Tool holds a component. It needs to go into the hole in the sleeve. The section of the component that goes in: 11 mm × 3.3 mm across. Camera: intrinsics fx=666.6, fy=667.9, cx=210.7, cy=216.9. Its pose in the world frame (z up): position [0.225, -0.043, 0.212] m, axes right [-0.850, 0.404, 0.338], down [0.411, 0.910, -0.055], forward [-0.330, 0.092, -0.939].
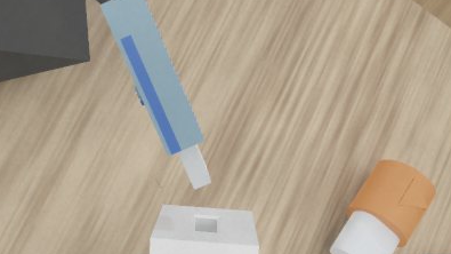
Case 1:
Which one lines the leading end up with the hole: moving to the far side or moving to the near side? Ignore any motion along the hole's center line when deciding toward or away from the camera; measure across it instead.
far side
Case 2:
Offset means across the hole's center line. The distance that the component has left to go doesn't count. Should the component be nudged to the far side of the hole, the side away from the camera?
Yes
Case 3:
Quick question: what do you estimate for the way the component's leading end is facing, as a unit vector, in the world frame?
[-0.07, 0.98, -0.20]
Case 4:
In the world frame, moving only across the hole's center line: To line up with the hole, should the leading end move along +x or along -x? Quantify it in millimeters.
2 mm -x
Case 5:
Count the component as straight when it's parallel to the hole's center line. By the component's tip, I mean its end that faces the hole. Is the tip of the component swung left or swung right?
It's swung right.
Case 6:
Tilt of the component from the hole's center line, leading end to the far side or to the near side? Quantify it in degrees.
6 degrees to the far side
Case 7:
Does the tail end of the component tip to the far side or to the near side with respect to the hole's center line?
near side
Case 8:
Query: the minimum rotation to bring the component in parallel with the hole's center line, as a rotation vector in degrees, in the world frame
[-7, -6, -26]
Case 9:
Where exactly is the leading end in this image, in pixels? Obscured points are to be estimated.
(201, 178)
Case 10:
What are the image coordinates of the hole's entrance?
(206, 223)
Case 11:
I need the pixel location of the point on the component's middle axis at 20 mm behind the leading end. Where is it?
(156, 77)
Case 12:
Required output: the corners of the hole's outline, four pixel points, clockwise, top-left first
(196, 215), (217, 216), (217, 232), (194, 230)
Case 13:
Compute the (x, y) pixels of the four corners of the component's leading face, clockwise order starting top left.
(192, 175), (207, 169), (211, 182), (194, 189)
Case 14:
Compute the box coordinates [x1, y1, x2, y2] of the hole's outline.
[194, 215, 217, 232]
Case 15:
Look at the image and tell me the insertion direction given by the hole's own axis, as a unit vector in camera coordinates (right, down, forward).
[-0.08, 0.97, 0.24]
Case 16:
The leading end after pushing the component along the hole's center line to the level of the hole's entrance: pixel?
(197, 226)
